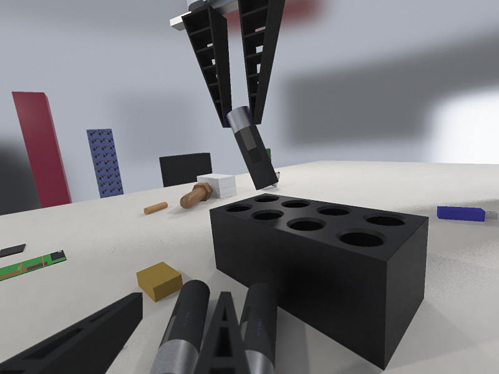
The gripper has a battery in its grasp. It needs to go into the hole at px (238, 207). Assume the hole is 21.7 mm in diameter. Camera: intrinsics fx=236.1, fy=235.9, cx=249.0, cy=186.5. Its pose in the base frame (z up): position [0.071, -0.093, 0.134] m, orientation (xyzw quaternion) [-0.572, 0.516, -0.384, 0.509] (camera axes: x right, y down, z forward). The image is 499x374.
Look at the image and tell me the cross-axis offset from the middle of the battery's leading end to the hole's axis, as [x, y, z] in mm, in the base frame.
[-6.3, 26.4, 0.0]
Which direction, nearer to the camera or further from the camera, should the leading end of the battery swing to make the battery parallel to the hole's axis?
Further
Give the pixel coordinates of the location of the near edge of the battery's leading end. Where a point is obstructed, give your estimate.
[267, 186]
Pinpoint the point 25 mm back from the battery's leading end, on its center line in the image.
[256, 159]
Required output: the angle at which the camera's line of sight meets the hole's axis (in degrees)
74
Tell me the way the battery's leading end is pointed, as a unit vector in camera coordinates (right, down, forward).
[0.38, 0.93, 0.00]
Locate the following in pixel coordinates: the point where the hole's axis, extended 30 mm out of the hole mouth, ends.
[235, 173]
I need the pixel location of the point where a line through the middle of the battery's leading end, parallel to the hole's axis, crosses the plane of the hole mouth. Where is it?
[269, 204]
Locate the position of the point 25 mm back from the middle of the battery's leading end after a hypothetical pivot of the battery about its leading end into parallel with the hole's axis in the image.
[265, 157]
